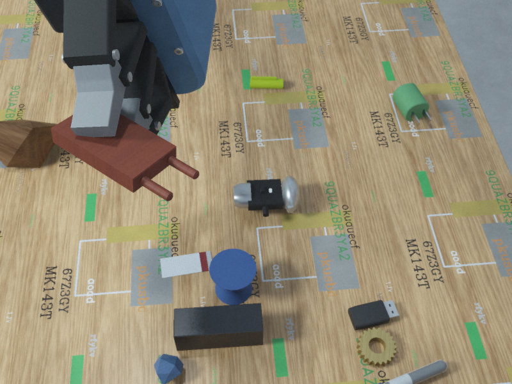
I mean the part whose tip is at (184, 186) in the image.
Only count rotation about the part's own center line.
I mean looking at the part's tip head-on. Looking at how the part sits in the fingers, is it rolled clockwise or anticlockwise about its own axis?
Clockwise

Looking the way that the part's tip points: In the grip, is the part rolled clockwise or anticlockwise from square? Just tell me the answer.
Anticlockwise

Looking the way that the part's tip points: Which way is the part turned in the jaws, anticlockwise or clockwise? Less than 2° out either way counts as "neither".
Anticlockwise
